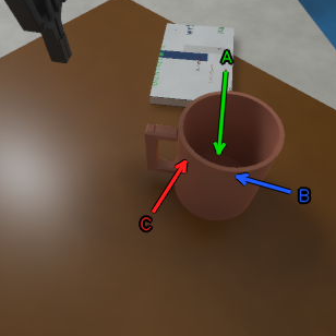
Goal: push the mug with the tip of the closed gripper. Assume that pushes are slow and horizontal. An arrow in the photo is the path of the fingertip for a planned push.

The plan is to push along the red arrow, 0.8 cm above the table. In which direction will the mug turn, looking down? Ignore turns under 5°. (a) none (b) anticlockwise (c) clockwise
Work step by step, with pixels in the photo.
The push goes from (153, 211) to (185, 162).
In the photo, it goes mostly up.
The center of mass is at (213, 163). Projected to the push's height, it's at (209, 179).
The push's line passes left of the center of mass.
Pushing up, left of the center of mass, turns it clockwise.
Answer: c
